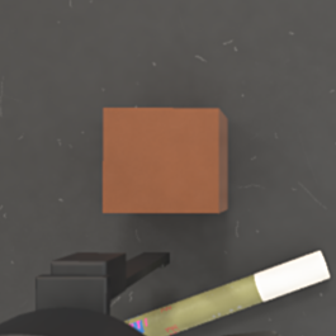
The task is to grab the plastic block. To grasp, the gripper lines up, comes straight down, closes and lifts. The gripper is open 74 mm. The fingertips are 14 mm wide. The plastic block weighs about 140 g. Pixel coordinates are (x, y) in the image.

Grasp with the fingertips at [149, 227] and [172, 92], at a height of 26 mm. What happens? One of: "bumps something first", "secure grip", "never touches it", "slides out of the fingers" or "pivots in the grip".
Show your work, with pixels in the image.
Way in: clear.
The fingers overlap it by 23 mm from their tips.
Width at the pads: 54 mm
Once gripped, the pads press on it about 10° from head-on.
Weight: about 140 g
Center of mass: [170, 162], 5 mm horizontally from the middle of where it's gripped
The pads can hold that.
Answer: secure grip
